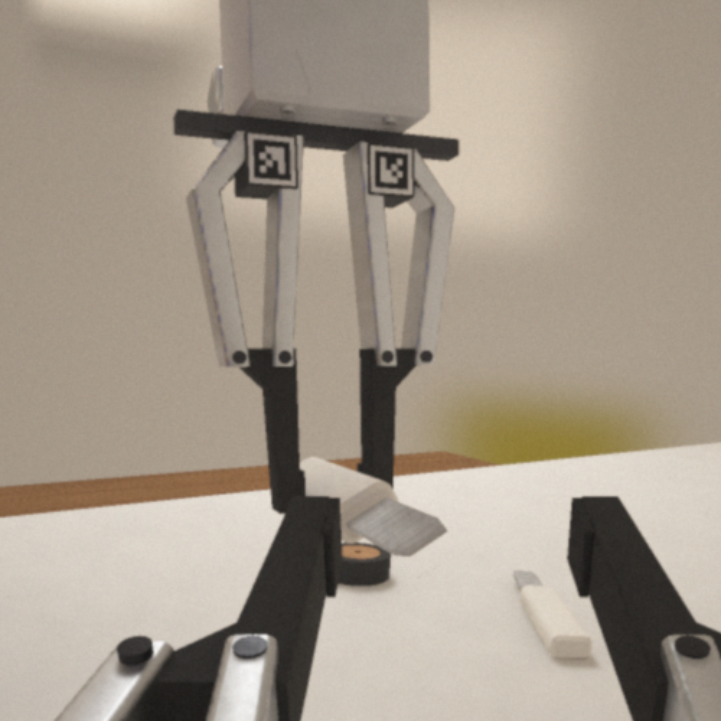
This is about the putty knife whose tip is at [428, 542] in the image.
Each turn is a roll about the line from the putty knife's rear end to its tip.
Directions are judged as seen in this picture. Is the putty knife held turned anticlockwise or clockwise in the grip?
anticlockwise
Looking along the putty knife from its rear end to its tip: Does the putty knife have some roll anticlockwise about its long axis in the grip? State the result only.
no
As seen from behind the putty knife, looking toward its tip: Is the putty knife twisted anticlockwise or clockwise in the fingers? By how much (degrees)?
clockwise, 28°
